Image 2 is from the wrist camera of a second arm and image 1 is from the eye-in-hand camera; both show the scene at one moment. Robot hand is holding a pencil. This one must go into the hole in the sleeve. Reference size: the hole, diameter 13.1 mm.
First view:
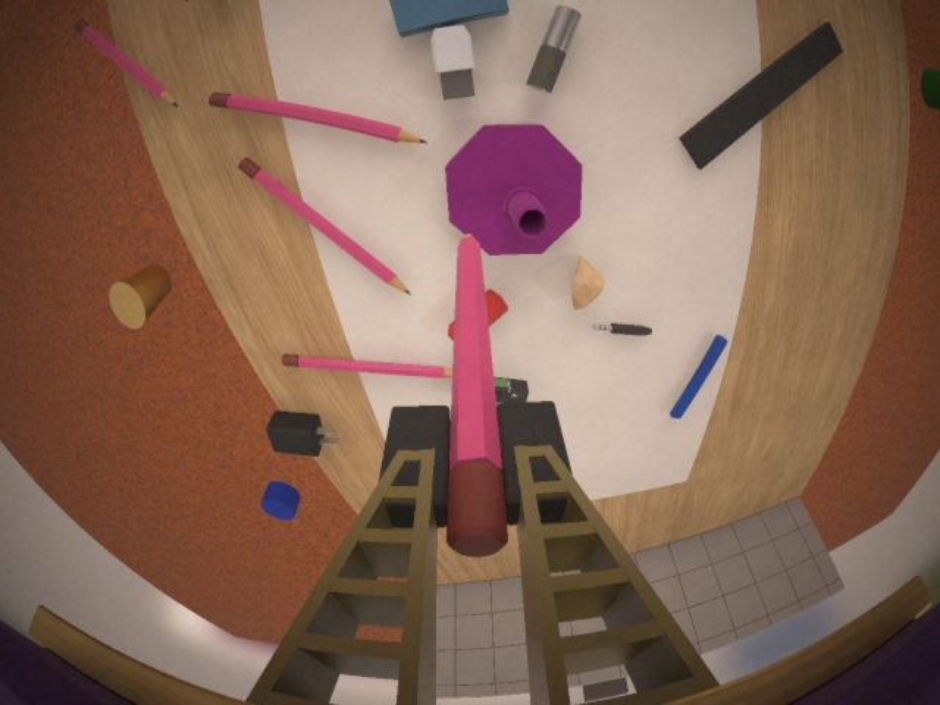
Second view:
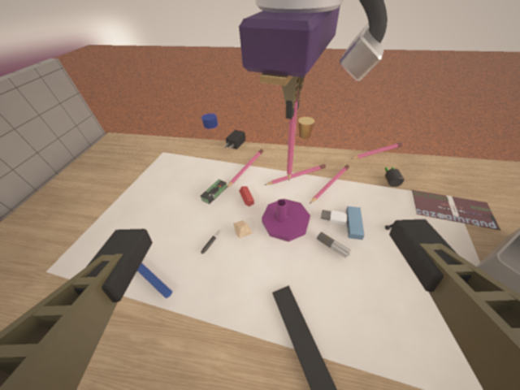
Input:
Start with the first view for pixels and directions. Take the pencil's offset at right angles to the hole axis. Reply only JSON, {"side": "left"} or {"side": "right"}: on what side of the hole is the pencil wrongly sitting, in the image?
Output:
{"side": "left"}
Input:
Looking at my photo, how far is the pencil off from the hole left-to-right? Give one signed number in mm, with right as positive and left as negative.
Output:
-29.2 mm
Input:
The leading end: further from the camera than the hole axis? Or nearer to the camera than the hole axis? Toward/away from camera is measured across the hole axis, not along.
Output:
nearer
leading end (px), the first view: (468, 234)
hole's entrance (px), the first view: (532, 222)
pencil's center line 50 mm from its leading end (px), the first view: (469, 282)
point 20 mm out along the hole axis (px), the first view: (540, 235)
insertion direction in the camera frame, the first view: [-0.02, -0.57, 0.82]
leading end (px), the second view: (288, 180)
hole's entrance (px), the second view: (281, 202)
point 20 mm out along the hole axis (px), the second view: (281, 193)
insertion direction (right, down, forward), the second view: [0.02, 0.68, 0.73]
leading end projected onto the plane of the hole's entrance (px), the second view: (288, 189)
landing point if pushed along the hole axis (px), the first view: (467, 221)
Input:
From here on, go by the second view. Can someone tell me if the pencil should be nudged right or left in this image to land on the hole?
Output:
It should be nudged left.
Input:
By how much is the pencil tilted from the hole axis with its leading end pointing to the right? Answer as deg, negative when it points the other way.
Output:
-0.2
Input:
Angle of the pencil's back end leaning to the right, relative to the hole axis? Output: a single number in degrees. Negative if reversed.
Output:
0.2
